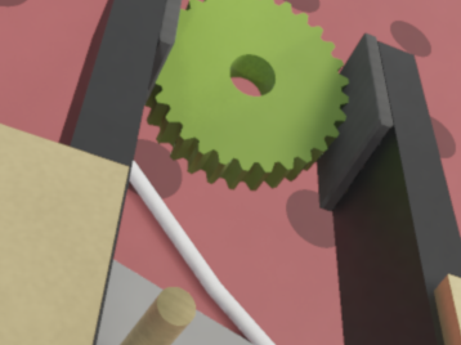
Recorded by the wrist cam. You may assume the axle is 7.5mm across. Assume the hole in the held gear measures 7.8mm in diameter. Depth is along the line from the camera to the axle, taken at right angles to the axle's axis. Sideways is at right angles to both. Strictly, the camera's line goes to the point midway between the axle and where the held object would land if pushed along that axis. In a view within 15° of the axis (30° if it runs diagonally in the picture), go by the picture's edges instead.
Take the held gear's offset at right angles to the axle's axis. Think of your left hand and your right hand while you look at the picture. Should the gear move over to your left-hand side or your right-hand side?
It should move over to the right-hand side.
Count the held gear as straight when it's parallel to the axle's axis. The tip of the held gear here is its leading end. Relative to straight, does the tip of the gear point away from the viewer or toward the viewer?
away
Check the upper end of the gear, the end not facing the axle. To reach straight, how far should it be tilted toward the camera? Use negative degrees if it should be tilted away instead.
-18°
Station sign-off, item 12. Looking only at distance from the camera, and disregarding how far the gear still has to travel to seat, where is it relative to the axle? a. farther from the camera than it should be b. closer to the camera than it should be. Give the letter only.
a
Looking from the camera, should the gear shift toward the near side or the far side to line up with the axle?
Near side
